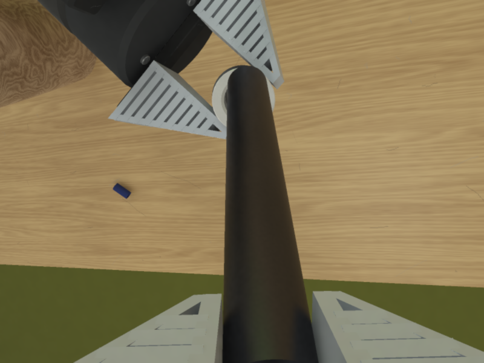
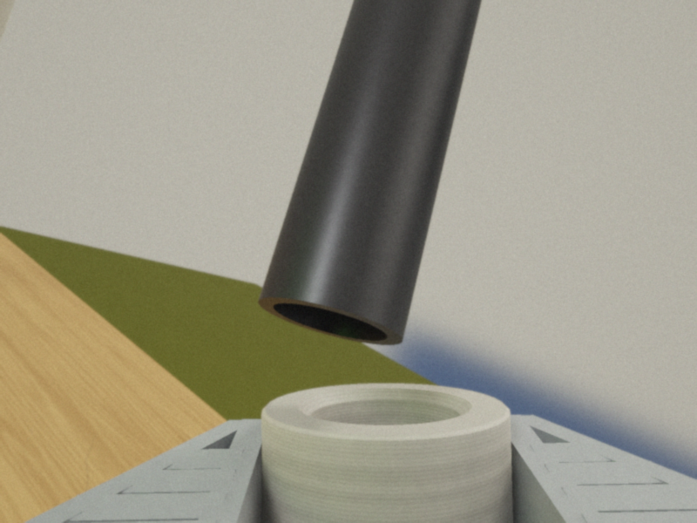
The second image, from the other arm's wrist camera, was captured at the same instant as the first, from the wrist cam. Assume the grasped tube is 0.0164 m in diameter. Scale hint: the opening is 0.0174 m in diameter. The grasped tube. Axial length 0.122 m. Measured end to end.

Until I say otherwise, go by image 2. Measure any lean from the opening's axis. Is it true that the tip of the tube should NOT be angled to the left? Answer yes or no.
yes

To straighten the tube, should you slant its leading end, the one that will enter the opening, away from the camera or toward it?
away

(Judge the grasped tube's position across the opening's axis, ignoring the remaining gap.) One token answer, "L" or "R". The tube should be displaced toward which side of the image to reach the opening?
R

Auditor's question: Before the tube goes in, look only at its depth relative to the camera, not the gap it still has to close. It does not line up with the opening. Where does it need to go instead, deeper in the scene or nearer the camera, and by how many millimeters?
Deeper in the scene, 3.7 mm
